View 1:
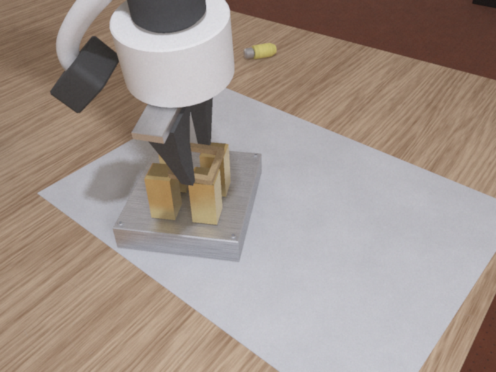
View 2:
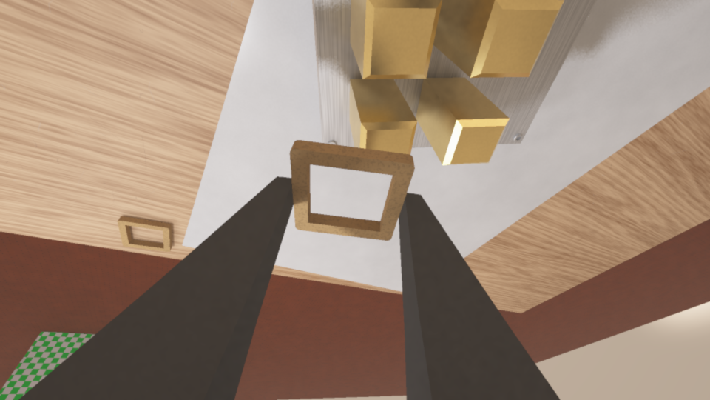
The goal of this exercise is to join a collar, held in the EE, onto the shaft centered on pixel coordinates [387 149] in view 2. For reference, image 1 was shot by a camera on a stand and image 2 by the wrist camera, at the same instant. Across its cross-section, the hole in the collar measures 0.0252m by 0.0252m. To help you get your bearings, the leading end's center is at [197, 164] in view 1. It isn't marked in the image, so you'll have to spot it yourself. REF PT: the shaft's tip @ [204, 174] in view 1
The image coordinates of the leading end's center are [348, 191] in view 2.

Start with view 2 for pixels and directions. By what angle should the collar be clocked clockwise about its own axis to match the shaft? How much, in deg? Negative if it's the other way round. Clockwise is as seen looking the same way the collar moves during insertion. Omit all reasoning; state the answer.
-5

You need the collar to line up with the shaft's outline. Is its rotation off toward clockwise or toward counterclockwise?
It's off toward clockwise.
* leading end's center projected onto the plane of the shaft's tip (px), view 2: [343, 152]

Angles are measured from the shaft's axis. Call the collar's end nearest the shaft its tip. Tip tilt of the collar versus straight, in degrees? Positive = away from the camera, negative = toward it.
+3°
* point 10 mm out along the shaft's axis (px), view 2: [392, 164]
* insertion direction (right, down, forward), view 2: [-0.11, -0.70, 0.71]

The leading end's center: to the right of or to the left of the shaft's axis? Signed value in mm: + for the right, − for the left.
-17
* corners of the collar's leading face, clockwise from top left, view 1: [183, 145], [225, 152], [212, 185], [168, 178]

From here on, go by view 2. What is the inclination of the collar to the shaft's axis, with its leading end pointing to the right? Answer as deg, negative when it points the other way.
10

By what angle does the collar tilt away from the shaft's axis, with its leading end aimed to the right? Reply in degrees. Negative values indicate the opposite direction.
10
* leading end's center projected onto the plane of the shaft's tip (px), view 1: [199, 187]
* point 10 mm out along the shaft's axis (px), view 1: [203, 164]
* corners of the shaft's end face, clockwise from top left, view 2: [366, 130], [412, 128], [405, 166], [364, 168]
